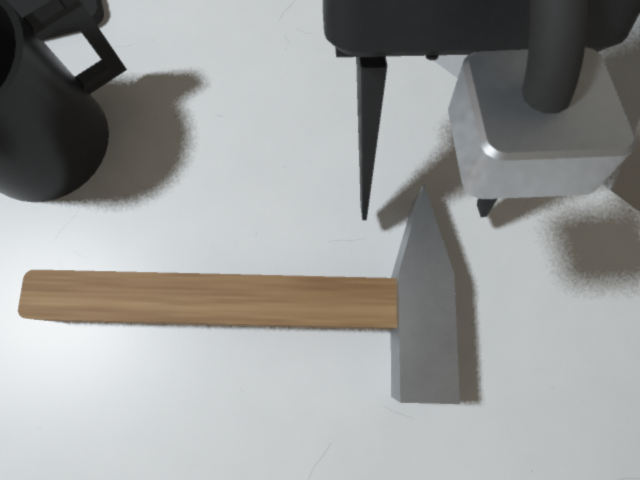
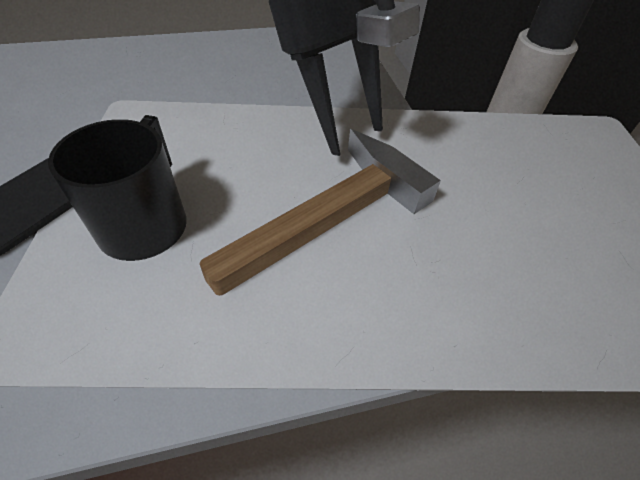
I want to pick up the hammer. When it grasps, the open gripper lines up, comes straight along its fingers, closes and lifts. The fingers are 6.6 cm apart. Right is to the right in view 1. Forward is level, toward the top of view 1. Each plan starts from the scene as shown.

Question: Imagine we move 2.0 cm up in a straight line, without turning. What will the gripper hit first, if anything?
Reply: Nothing

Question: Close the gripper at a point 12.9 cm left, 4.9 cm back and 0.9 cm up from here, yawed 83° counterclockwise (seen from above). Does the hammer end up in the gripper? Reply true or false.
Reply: false

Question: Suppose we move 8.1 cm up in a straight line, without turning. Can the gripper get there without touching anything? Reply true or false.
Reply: true
